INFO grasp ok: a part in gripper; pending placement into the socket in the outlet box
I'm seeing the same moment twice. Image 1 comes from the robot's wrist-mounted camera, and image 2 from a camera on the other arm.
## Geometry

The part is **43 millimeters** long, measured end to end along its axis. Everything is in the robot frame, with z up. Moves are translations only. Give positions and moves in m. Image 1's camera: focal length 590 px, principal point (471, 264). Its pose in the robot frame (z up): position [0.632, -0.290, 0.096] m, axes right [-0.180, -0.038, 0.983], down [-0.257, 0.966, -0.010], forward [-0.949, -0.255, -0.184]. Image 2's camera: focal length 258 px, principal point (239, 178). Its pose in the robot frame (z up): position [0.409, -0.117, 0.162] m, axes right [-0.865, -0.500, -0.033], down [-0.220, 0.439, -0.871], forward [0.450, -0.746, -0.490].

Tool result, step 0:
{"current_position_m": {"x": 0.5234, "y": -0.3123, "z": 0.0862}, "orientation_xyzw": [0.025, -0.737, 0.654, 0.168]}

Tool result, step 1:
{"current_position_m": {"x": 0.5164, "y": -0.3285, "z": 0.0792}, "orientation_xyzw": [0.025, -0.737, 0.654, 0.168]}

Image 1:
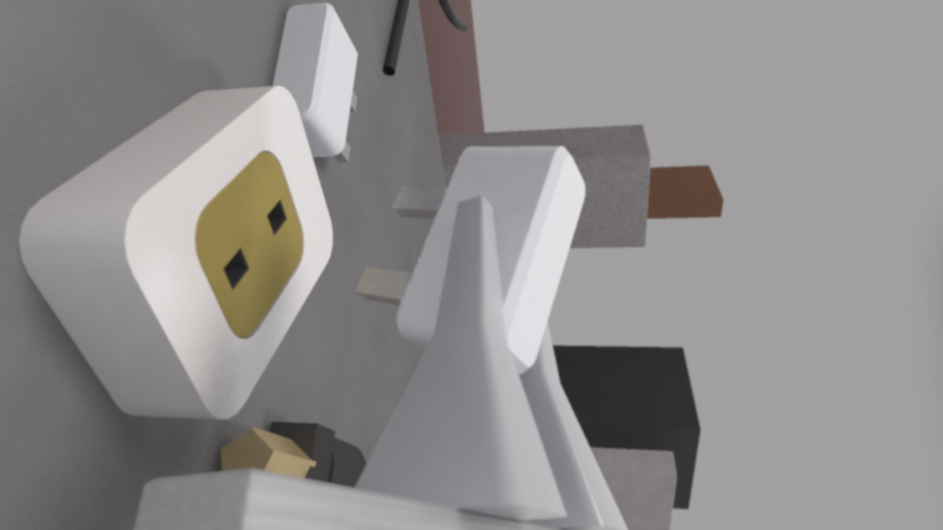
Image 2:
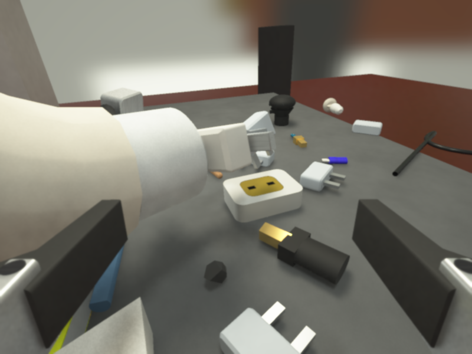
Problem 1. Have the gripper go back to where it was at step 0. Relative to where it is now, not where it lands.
{"x": 0.0070, "y": 0.0162, "z": 0.0070}
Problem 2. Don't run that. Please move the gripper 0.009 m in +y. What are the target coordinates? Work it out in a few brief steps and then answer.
Now at {"x": 0.5164, "y": -0.3285, "z": 0.0792}
Move by {"x": 0.0000, "y": 0.0090, "z": 0.0000}
x: 0.5164 + 0.0000 = 0.5164
y: -0.3285 + 0.0090 = -0.3195
z: 0.0792 + 0.0000 = 0.0792
Answer: {"x": 0.5164, "y": -0.3195, "z": 0.0792}
